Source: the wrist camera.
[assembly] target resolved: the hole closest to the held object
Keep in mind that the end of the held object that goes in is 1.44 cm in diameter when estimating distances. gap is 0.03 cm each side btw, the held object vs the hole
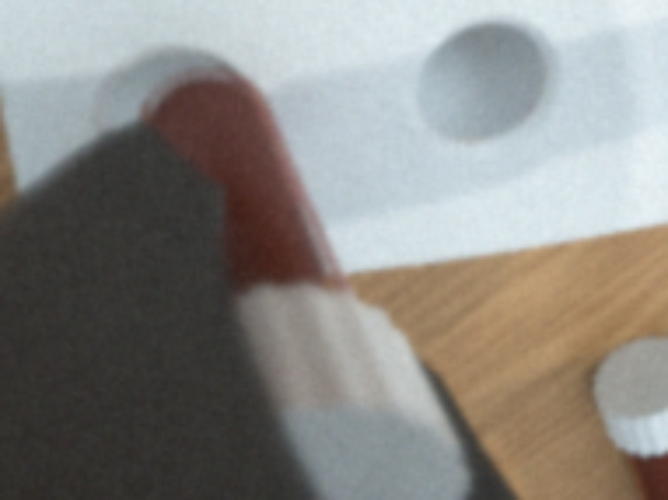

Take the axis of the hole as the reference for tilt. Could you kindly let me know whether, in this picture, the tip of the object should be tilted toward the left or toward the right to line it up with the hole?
The tip should be tilted toward the right.
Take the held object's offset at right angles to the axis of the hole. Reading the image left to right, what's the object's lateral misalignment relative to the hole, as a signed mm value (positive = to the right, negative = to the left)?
+3.1 mm
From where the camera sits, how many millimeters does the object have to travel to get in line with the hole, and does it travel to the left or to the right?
3.1 mm, to the left
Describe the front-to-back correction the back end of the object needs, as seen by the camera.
Leaning away from the camera
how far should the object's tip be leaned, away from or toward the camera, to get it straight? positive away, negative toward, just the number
-6°
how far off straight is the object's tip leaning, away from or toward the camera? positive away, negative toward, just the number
+6°
